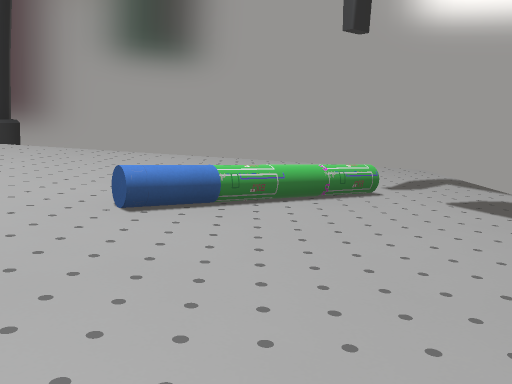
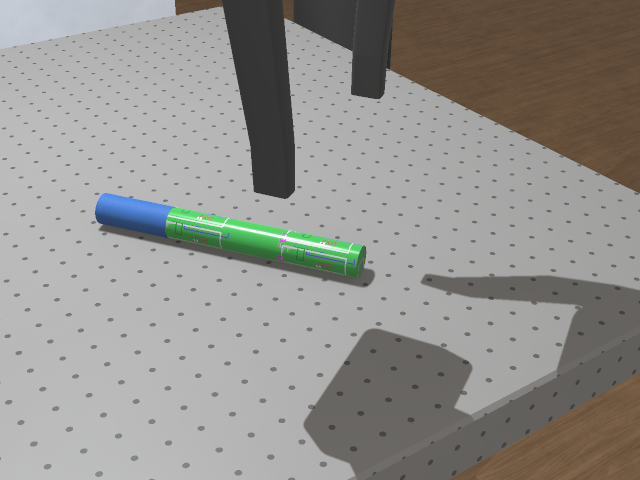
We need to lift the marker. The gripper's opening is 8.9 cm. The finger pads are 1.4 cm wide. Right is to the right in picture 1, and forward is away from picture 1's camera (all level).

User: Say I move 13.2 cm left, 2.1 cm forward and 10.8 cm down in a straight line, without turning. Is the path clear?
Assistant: No.
